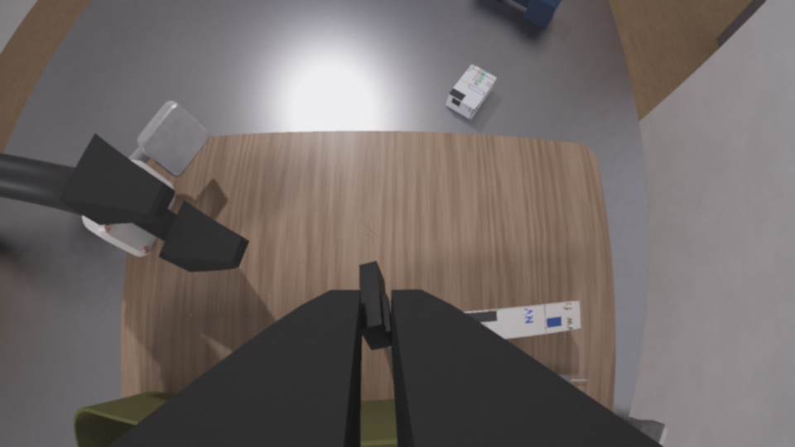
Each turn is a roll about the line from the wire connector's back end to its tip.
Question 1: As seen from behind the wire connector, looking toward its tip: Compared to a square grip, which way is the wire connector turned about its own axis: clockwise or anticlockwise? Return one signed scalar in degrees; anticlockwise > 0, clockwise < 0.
16

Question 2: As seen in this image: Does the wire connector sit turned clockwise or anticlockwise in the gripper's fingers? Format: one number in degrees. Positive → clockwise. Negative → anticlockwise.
-16

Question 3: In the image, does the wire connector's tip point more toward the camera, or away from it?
Away

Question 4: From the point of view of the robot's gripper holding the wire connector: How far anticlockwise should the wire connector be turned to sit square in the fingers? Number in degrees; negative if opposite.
-16
